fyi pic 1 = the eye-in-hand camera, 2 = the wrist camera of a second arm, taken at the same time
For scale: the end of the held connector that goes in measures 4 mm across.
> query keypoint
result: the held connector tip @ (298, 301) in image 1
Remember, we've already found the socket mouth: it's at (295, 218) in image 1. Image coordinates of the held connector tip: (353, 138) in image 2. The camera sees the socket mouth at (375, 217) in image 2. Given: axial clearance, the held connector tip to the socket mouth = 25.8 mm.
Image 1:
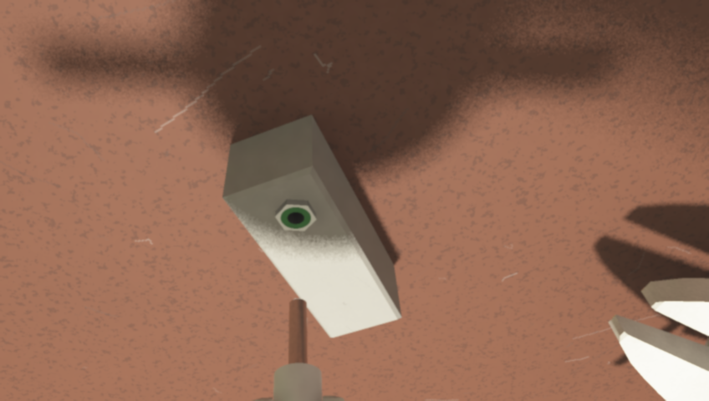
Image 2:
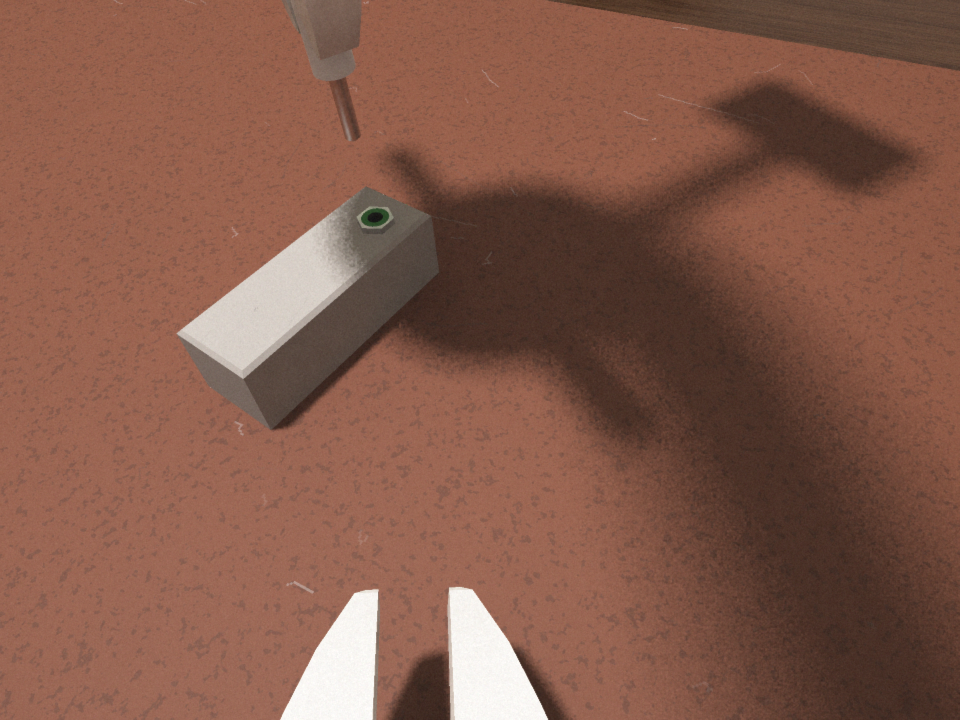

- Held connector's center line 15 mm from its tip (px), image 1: (297, 361)
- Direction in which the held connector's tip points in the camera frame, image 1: [-0.07, -0.71, 0.70]
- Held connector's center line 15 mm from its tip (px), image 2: (337, 81)
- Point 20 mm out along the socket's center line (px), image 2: (361, 155)
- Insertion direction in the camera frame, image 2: [0.05, 0.63, 0.78]
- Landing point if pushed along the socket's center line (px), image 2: (372, 220)
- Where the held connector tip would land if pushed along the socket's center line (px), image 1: (298, 221)

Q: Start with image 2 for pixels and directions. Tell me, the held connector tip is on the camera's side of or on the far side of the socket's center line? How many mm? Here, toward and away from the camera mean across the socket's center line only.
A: 1.0 mm to the camera's side

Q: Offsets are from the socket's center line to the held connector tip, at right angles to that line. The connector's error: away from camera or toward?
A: Toward the camera.
